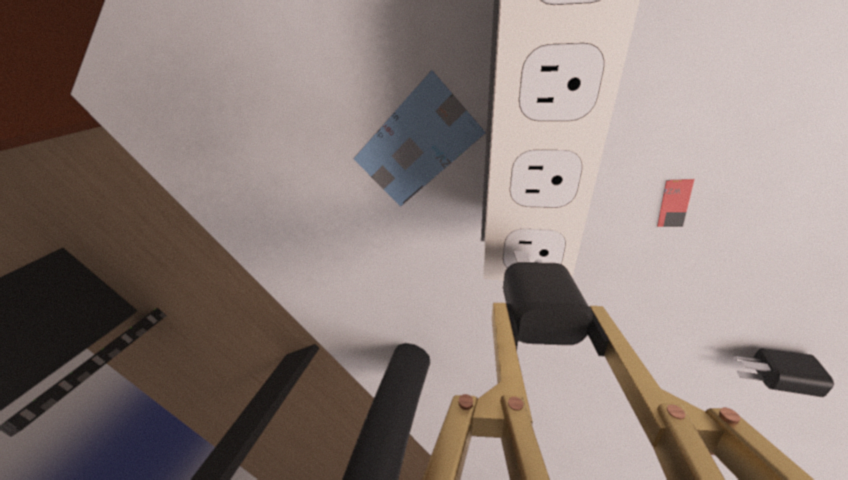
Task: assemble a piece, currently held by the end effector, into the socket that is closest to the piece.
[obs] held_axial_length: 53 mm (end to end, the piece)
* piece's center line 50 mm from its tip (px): (551, 322)
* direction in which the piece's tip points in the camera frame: [0.07, -0.45, 0.89]
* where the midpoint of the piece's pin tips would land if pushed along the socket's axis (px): (526, 253)
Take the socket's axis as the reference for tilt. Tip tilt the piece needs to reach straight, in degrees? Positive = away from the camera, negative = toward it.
-4°
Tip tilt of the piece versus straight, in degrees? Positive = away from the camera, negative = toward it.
+4°
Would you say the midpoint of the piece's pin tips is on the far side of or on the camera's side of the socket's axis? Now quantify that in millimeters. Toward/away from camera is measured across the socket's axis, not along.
far side, 0.3 mm
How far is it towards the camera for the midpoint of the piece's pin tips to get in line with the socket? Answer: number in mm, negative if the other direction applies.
+0.3
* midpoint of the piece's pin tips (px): (527, 262)
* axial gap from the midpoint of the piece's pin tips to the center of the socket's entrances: 8.2 mm
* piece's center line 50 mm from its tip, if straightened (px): (537, 330)
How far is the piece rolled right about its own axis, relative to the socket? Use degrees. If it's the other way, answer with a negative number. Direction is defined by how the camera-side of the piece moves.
+1
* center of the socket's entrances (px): (533, 252)
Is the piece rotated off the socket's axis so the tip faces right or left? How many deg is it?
left, 7°
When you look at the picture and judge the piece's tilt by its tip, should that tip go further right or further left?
The tip should go further right.
